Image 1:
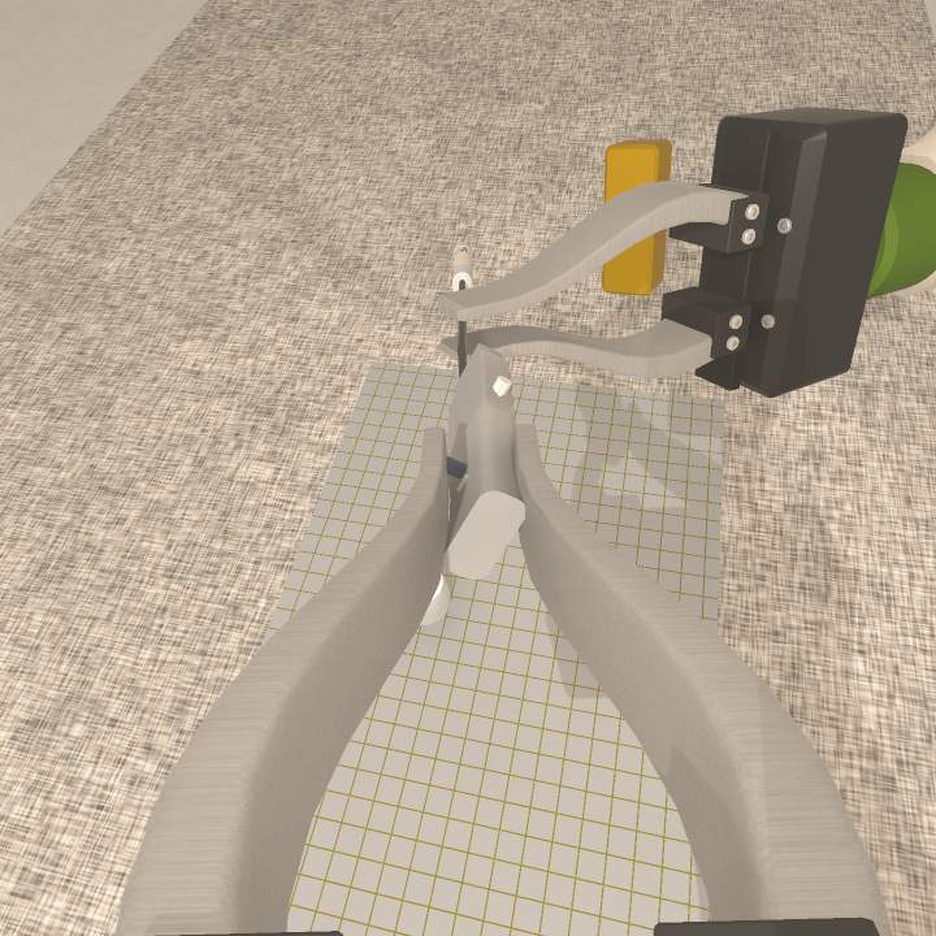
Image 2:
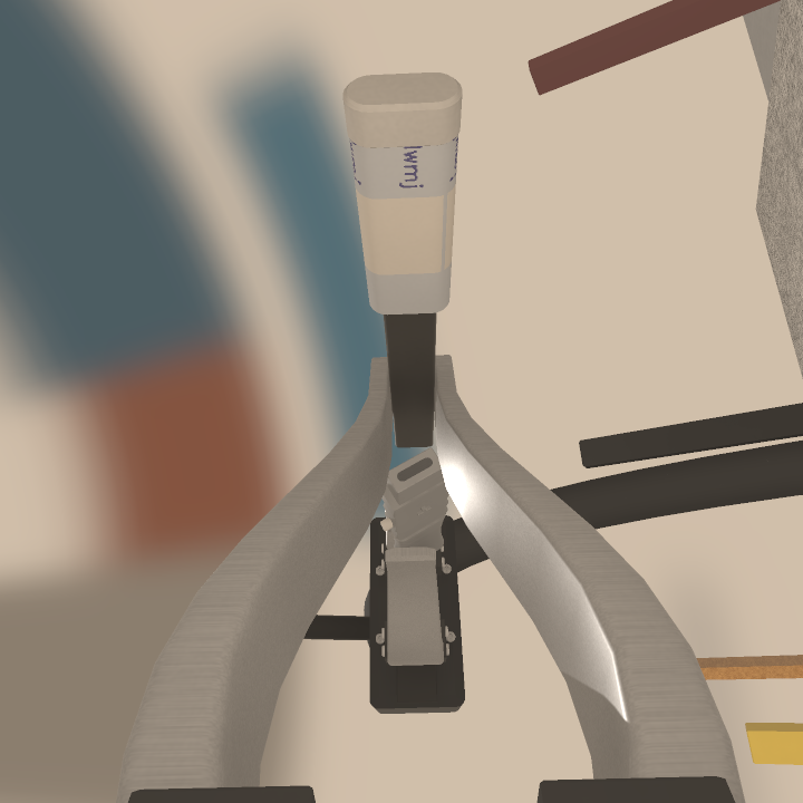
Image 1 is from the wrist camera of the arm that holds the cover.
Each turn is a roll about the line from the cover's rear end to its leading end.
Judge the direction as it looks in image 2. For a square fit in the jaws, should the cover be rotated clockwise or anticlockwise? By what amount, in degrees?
Clockwise, 29 deg

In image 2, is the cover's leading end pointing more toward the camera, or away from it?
Toward

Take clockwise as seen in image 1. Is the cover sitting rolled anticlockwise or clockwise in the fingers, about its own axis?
Clockwise

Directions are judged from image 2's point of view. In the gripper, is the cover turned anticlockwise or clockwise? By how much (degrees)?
Anticlockwise, 29 deg

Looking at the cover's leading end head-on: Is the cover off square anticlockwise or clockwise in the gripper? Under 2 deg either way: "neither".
Anticlockwise
